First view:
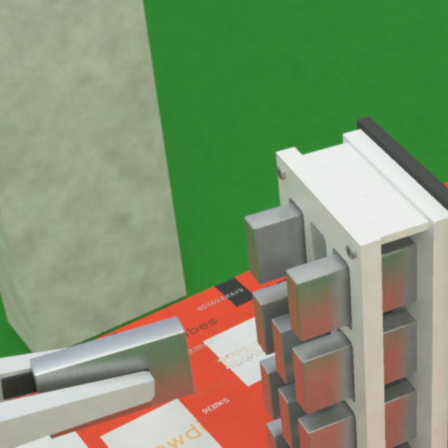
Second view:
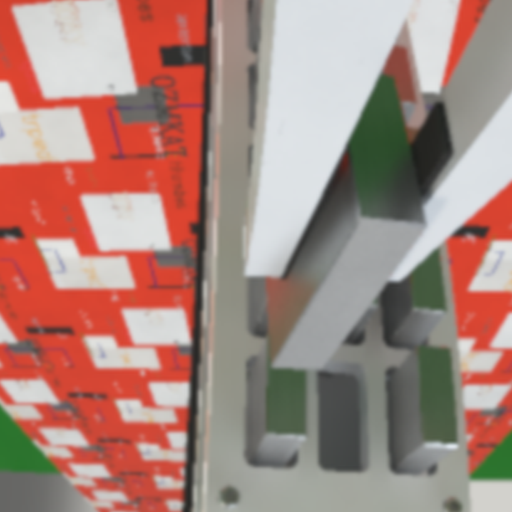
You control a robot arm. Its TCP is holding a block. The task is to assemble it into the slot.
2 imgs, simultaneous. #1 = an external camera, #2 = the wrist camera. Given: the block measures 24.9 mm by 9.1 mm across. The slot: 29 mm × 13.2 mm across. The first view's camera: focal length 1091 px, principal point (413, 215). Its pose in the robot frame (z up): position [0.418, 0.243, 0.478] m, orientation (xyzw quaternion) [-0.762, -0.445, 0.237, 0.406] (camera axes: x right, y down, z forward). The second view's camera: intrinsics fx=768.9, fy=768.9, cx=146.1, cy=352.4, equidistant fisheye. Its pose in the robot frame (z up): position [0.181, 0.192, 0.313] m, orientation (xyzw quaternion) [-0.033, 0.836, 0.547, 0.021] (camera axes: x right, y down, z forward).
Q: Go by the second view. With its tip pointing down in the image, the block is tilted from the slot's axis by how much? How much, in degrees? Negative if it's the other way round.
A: 0
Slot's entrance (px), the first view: (319, 262)
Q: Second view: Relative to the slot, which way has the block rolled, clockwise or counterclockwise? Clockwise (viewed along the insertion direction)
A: Counterclockwise
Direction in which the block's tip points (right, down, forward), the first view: [0.90, -0.25, 0.37]
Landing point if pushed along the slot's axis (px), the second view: (243, 412)
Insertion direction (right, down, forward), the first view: [0.87, -0.27, 0.41]
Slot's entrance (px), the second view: (343, 415)
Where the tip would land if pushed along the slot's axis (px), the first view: (351, 298)
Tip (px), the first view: (186, 354)
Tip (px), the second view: (291, 303)
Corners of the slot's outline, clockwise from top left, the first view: (309, 219), (325, 238), (329, 304), (313, 284)
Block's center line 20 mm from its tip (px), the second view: (324, 243)
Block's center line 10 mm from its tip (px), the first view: (155, 364)
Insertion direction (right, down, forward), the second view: [-0.03, 0.40, 0.92]
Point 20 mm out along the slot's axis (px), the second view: (366, 386)
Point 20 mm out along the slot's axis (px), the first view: (267, 279)
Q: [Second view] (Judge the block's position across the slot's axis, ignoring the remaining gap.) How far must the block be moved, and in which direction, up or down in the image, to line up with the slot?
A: 0.7 mm down
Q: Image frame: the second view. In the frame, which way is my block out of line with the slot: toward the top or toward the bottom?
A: top
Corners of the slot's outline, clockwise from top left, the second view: (316, 359), (366, 363), (369, 473), (317, 470)
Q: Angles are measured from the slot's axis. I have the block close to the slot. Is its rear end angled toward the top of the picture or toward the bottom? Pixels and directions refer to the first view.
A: Top
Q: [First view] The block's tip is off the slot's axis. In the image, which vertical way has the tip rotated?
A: Down
